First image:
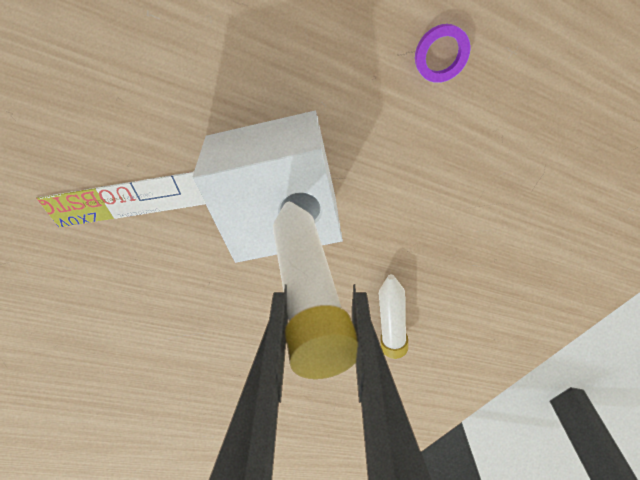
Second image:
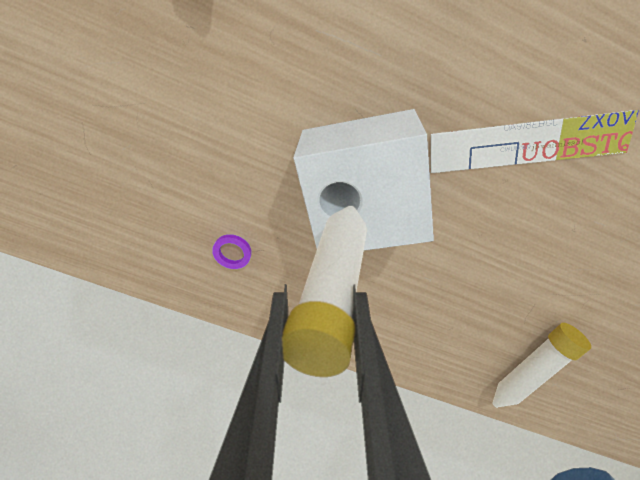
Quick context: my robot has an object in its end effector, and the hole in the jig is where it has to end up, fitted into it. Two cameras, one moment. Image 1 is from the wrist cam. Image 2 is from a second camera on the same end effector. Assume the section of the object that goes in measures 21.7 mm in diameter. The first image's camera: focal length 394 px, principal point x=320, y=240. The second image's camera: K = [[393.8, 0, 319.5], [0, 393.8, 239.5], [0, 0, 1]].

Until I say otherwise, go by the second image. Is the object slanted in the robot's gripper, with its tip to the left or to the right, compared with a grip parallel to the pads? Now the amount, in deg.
right, 11°
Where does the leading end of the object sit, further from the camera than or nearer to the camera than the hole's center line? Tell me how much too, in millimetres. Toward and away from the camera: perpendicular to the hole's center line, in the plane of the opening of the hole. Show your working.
The second image: tip at x=350, y=210, hole at x=339, y=201
The first image: tip at x=288, y=205, hole at x=300, y=210
Let g be the gap along the axis, d the offset away from the second image's camera, and s the offset to the right in the second image
s ≈ 6.3 mm
In the second image it looks 4.3 mm out along the axis: 0.46 g + 0.89 d - 0.03 s = 4.3
In the first image it looks -3.0 mm out along the axis: 0.6 g - 0.8 d = -3.0
Solving: g = 1.0 mm, d = 4.5 mm
Answer: further, 4.5 mm
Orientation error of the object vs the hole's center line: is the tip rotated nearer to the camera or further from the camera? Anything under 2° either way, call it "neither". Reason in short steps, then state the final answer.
If it were straight, the object would be seen about 29° from end-on
It's seen about 32° from end-on
Its back end leans 32 - 29 = 3° further from the camera, so its tip points nearer to the camera
Answer: nearer
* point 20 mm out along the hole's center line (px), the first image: x=301, y=233
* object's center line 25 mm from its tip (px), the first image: x=295, y=232
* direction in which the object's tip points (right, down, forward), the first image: [-0.19, -0.61, 0.77]
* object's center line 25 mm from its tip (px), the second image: x=344, y=235
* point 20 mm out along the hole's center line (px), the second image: x=338, y=219
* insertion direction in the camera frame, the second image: [0.07, -0.54, 0.84]
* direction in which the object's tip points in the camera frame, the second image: [0.19, -0.57, 0.80]
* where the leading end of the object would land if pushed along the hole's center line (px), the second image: x=350, y=209
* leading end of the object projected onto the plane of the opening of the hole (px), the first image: x=288, y=204
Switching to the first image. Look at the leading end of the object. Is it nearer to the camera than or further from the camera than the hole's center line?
nearer
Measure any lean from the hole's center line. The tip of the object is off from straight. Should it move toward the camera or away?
toward
